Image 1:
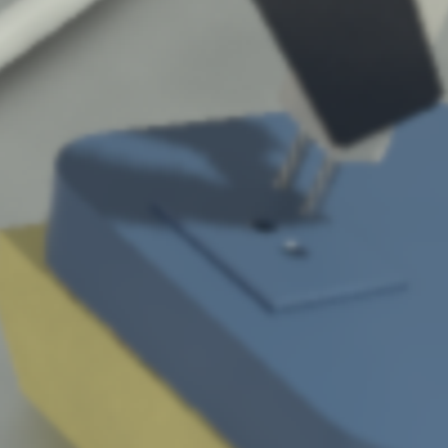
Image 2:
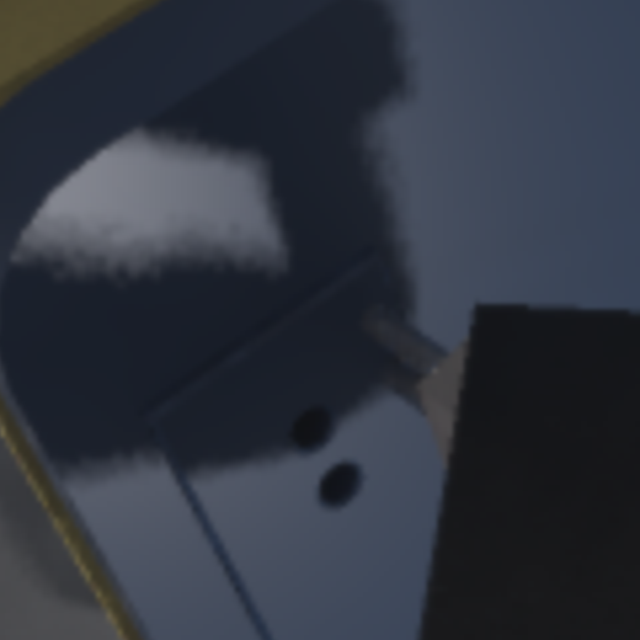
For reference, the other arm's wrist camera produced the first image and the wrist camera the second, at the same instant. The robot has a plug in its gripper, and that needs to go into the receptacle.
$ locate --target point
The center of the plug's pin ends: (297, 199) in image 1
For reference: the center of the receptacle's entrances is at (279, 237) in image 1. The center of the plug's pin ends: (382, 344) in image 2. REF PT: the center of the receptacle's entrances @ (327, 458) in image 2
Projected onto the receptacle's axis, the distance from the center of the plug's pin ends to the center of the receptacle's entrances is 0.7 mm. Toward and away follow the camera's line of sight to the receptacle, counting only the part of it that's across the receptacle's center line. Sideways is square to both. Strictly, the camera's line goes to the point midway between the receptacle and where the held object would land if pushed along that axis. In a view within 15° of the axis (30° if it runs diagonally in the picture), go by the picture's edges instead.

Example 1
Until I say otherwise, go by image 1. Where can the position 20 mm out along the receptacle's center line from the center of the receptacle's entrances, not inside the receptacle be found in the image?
(316, 53)

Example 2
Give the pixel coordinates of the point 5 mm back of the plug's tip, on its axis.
(315, 159)

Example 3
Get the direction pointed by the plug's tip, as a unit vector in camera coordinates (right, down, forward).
[-0.40, 0.75, 0.53]

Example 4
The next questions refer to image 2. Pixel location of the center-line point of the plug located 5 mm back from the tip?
(435, 383)

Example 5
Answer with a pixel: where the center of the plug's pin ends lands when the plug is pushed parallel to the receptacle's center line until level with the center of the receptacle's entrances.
(377, 339)

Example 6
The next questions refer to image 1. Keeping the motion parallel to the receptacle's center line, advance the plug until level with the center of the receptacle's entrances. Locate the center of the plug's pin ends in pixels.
(296, 205)

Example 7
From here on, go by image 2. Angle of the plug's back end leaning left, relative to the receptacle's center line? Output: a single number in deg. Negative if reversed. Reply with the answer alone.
-6.3

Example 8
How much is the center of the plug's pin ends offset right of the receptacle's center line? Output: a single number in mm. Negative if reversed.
7

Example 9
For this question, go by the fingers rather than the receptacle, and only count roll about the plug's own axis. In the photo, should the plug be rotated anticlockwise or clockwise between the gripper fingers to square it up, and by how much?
It should be rotated 20.5° clockwise between the fingers.

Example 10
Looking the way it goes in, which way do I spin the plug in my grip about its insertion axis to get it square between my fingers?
Clockwise

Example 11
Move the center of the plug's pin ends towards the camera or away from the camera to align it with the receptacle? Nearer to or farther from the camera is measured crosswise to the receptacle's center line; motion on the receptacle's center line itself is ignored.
Away

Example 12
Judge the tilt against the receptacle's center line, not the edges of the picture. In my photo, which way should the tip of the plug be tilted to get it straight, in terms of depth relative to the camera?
Away from the camera

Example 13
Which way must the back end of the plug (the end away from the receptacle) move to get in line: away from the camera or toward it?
Toward it

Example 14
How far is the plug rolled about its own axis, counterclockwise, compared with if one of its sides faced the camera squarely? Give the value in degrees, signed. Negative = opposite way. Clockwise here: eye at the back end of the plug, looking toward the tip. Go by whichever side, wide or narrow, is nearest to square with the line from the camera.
-21.9
